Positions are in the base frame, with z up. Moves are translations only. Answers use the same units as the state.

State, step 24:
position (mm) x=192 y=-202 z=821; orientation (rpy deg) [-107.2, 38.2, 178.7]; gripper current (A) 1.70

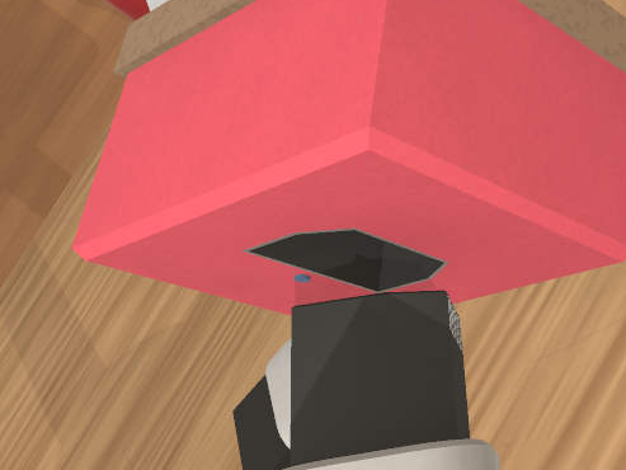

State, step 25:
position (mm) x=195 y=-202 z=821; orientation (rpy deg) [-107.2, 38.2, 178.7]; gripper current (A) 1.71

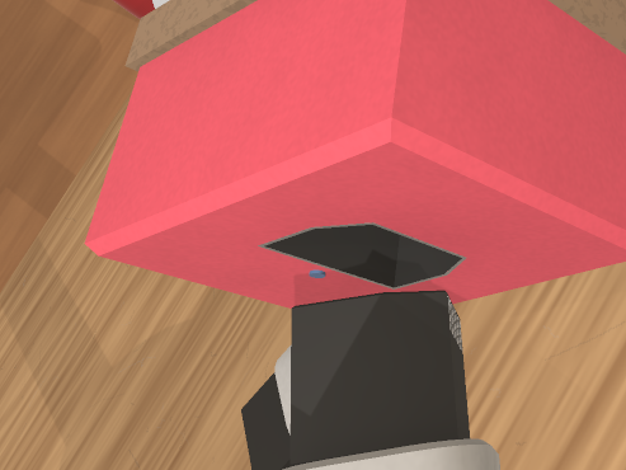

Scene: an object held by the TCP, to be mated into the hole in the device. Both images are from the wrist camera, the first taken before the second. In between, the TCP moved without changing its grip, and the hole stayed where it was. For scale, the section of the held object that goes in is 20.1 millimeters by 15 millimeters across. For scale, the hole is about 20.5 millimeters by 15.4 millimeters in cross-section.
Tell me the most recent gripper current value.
1.71 A
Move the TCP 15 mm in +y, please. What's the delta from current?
x=0 y=15 z=0
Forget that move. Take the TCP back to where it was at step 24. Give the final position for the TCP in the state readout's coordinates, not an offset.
x=192 y=-202 z=821
